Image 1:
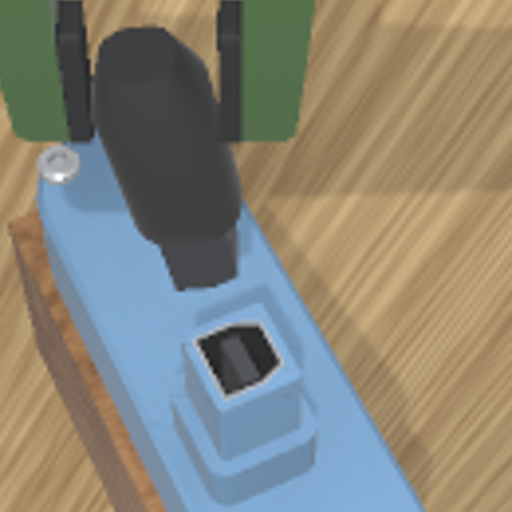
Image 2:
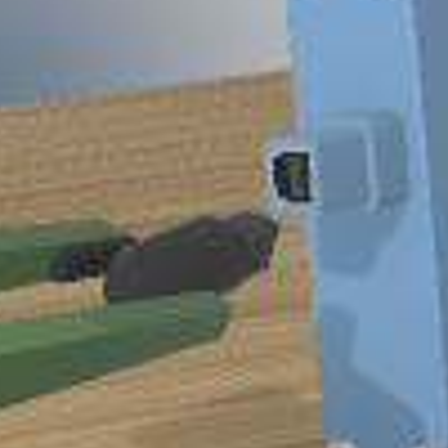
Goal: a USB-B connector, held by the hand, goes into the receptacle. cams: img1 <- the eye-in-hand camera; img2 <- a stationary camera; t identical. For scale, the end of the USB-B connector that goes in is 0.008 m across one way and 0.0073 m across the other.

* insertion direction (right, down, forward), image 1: [0.03, 0.57, 0.82]
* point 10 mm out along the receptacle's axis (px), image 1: [238, 312]
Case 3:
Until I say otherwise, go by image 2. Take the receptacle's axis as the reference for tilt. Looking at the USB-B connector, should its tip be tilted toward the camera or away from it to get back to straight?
toward
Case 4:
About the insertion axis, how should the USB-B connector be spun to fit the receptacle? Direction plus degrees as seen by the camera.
CCW 25.5°
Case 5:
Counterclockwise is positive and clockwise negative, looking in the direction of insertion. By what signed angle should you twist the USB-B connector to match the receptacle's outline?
+25.5°
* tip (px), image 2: [256, 236]
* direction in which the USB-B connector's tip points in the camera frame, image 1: [0.17, 0.54, 0.83]
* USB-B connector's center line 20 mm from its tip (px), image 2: [191, 263]
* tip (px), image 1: [208, 259]
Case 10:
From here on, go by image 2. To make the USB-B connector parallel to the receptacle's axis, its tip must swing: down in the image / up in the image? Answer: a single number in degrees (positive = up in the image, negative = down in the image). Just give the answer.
-3.9
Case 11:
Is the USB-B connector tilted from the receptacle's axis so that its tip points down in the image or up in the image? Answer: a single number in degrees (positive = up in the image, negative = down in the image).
3.9
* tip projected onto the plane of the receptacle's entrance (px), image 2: [297, 224]
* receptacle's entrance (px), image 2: [292, 177]
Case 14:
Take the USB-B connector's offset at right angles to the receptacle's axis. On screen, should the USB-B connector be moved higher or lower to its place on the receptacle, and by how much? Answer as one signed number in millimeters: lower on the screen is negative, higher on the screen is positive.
+7.5 mm
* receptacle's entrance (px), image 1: [240, 355]
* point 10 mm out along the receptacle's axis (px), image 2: [253, 187]
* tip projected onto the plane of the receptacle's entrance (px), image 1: [211, 307]
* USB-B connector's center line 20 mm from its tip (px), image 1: [174, 164]
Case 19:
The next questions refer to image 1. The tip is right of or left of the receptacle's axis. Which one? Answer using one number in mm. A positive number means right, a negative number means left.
-3.1
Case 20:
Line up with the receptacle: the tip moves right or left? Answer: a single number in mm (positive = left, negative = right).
-3.1
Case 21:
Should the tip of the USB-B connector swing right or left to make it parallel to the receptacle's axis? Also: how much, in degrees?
8.2° left
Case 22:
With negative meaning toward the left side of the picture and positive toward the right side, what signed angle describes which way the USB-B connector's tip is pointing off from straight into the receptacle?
+8.2°
